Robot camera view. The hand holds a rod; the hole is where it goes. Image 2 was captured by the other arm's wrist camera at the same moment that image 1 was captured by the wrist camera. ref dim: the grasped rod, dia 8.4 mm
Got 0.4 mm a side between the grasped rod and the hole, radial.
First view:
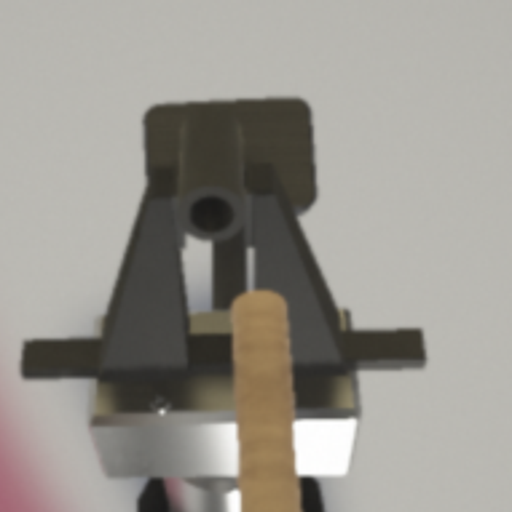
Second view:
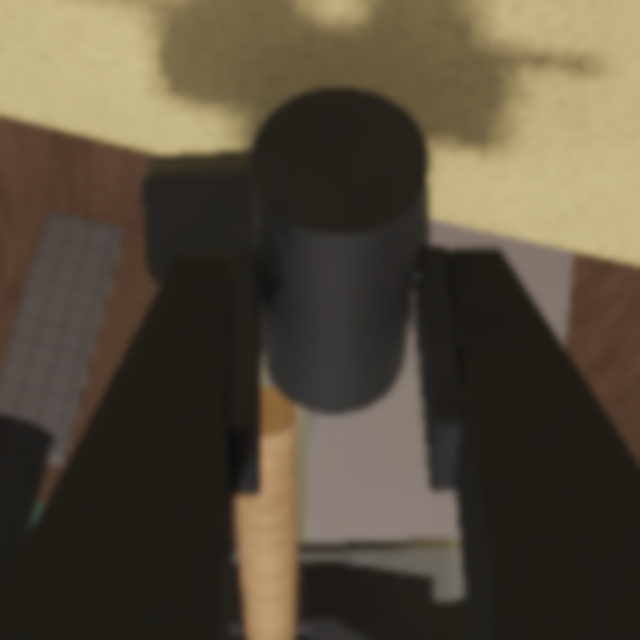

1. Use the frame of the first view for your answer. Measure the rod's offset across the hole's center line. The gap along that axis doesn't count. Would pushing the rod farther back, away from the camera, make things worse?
No

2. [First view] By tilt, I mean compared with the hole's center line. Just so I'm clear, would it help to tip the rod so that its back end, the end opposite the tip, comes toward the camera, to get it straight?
Yes

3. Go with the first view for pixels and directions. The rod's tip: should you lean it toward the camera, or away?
away

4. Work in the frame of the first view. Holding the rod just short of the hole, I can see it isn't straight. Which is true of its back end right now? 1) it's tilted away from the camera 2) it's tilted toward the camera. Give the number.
1

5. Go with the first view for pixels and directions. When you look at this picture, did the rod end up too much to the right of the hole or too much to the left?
right
